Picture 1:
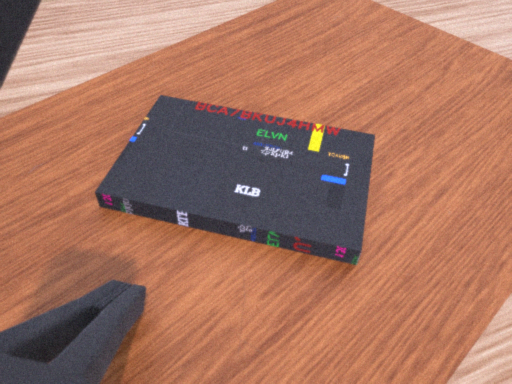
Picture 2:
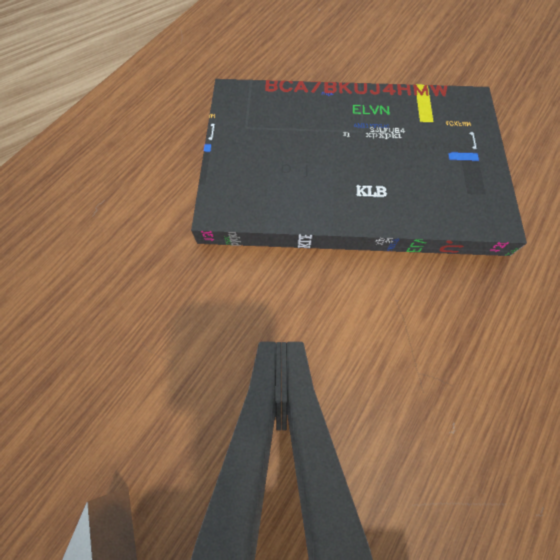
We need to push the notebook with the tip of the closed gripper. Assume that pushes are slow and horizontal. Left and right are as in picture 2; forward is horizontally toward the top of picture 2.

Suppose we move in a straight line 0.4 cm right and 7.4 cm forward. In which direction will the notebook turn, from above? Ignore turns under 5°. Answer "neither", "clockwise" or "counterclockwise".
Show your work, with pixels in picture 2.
The push goes from [281, 355] to [289, 198].
In picture 2, it goes mostly up.
The center of mass is at [351, 160].
The push's line passes left of the center of mass.
Pushing up, left of the center of mass, turns it clockwise.
Answer: clockwise

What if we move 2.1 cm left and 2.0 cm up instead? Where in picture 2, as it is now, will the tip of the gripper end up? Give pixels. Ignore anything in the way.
[220, 343]

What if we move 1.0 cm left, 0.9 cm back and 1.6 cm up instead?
[253, 371]

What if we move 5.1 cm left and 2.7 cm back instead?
[143, 429]

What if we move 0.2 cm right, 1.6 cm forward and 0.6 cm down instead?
[286, 320]
